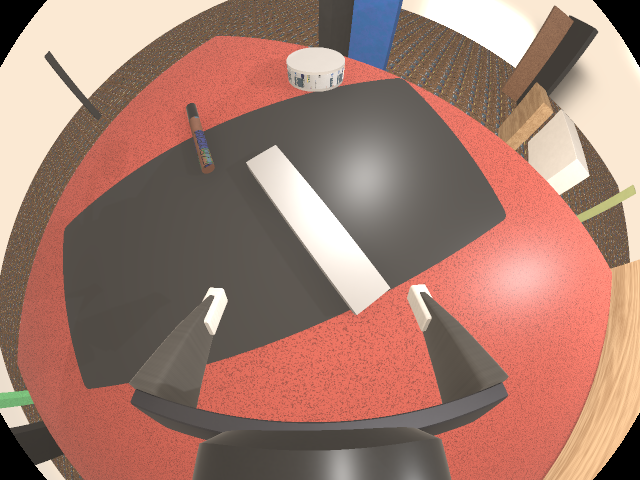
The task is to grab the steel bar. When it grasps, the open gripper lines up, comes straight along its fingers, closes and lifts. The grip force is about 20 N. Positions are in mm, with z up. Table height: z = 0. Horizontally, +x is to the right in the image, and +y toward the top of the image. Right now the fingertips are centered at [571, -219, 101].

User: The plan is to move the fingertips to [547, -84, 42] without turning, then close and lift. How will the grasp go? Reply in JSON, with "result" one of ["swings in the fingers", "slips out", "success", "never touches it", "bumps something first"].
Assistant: {"result": "never touches it"}
